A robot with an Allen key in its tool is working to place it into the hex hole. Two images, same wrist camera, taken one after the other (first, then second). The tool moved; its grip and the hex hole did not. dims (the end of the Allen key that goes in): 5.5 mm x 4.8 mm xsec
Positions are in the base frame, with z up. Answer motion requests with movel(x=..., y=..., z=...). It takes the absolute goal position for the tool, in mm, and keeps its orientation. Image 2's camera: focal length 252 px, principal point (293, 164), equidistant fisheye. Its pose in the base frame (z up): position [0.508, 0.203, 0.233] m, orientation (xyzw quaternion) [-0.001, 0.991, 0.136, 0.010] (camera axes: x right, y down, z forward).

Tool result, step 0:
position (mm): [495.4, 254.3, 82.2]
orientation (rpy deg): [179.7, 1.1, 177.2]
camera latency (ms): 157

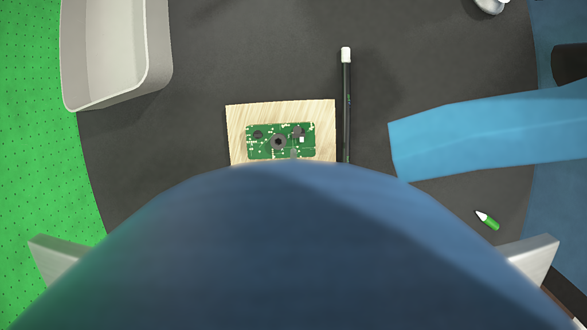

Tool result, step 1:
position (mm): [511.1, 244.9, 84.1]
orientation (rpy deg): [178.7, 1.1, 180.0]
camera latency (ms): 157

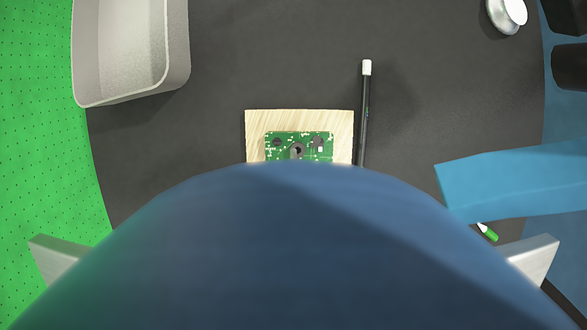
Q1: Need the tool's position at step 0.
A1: [495.4, 254.3, 82.2]
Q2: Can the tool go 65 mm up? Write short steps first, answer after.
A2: Now at [511.1, 244.9, 84.1]
Move by [0.0, 0.0, 65.0]
x: 511.1 + 0.0 = 511.1
y: 244.9 + 0.0 = 244.9
z: 84.1 + 65.0 = 149.1
Answer: movel(x=511.1, y=244.9, z=149.1)
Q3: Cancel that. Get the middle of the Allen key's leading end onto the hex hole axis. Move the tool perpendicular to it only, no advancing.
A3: movel(x=507.8, y=246.4, z=84.1)
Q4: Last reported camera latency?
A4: 157 ms
